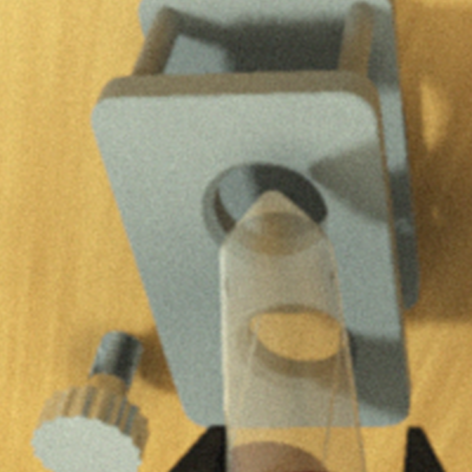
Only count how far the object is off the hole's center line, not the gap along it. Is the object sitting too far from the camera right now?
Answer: No
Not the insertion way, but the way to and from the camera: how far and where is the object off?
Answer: 12 mm too close to the camera
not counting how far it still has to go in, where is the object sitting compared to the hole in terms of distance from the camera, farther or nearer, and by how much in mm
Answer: nearer, 12 mm
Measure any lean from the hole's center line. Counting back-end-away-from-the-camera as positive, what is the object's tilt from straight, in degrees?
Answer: -6 degrees
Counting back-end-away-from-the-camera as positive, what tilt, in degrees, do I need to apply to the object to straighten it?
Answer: 6 degrees
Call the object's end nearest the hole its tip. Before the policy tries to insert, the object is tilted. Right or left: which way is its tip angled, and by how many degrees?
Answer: Left, 10 degrees
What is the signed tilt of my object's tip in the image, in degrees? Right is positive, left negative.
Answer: -10°
